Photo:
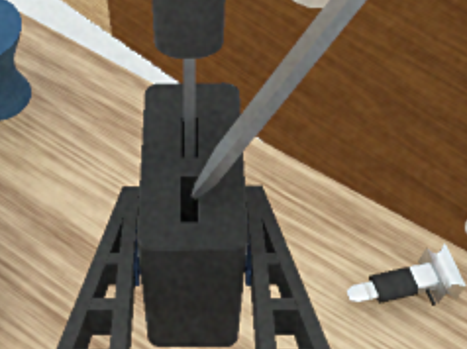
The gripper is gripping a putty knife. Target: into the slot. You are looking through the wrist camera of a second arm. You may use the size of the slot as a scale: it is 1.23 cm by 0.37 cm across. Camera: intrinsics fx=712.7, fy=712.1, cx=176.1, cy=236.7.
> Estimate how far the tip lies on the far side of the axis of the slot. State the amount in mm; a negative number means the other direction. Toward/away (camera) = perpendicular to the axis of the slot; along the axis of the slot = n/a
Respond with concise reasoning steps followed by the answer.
Tip at (195, 191), slot at (189, 199)
Gap along the axis ≈ 1.0 mm
Pushed straight in, it lands at (195, 194)
Its miss has a component of 4.6 px to the far side
Scale that way ≈ 3.74 px/mm
Offset = 4.6 / 3.74 = 1.2 mm
Final answer: 1.2
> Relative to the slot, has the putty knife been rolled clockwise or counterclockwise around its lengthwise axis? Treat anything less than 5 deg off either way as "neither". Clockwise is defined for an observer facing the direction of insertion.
clockwise
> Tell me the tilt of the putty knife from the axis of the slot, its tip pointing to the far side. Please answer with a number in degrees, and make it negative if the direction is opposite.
-5
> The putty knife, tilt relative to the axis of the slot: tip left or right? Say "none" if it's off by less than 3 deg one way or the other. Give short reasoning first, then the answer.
Tip at (195, 191)
30 mm back along its center line: (279, 84)
If it were straight, that would be at (195, 76)
The difference has a component of 85.9 px right
At about 5.79 px/mm, that's 85.9 / 5.79 = 14.8 mm
Its rear end leans asin(14.8 / 30) = 30° that way, so its tip points left
Final answer: left
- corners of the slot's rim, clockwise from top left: (180, 176), (198, 176), (198, 222), (180, 222)
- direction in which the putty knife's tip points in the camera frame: [-0.48, 0.58, 0.66]
